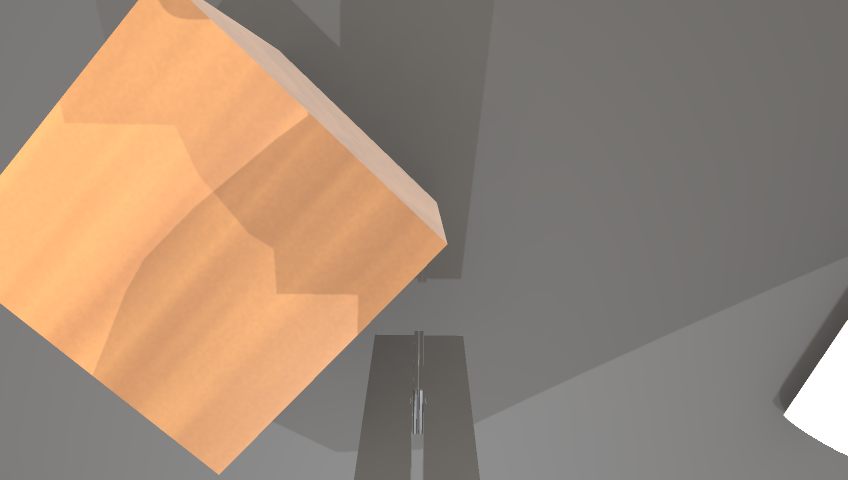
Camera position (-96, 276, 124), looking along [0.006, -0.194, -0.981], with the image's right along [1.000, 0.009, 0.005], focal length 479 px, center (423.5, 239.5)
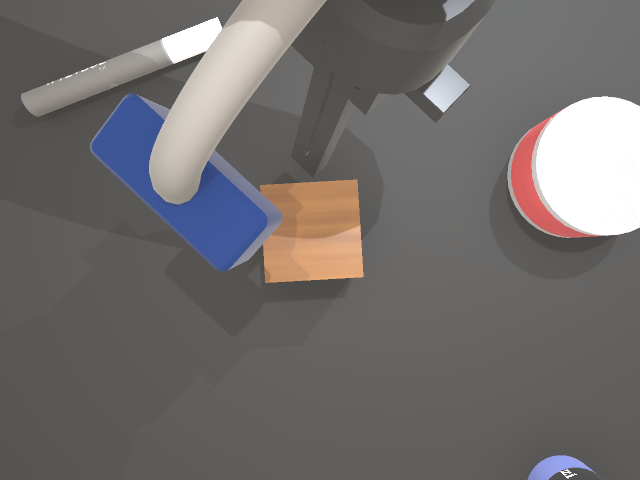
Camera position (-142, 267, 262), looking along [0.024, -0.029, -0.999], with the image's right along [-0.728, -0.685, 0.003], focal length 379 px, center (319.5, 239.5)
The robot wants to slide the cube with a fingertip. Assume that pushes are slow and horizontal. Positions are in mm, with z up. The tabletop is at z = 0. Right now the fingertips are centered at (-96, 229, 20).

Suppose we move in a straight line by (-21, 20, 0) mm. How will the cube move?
It slides along with almost no turn.

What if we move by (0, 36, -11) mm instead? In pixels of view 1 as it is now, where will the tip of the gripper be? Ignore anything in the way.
(420, 194)

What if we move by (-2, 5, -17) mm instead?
(412, 307)
